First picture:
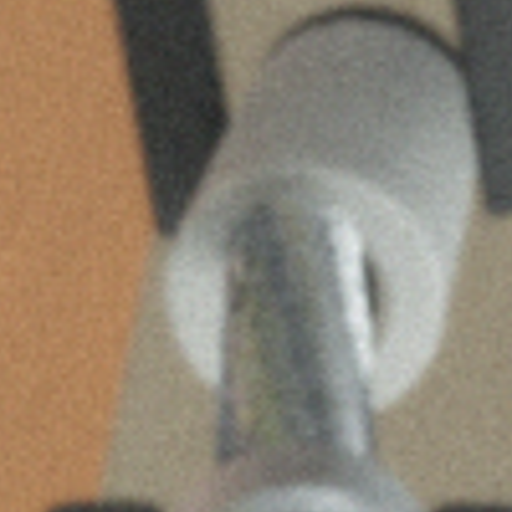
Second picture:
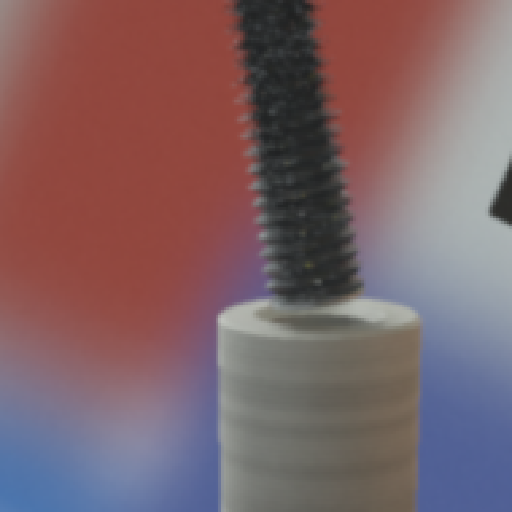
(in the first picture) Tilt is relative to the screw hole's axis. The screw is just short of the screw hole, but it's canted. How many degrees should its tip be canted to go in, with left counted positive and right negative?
-8°
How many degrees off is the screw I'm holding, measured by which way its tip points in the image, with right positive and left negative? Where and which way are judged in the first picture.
-8°
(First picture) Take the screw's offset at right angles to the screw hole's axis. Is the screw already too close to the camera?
Yes
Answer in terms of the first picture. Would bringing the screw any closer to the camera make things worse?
Yes
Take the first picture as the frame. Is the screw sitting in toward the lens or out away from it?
in
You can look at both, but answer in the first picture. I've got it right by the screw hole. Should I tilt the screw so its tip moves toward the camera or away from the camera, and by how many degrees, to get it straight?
Tip toward the camera, 4°
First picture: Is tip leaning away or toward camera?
away
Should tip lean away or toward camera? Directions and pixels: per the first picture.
toward
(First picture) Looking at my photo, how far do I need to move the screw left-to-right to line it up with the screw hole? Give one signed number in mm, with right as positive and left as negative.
+1.4 mm
